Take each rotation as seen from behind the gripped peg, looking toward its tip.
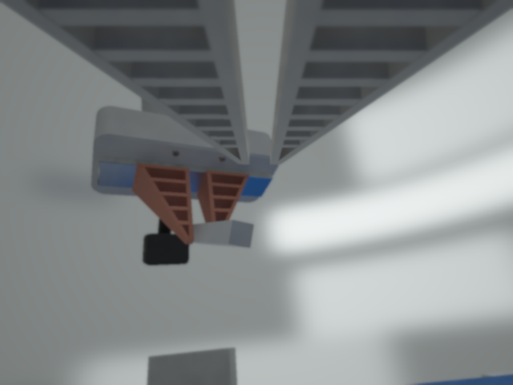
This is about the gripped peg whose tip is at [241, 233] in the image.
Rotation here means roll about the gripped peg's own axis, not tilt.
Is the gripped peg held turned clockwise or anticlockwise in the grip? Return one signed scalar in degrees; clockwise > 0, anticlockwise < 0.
-9
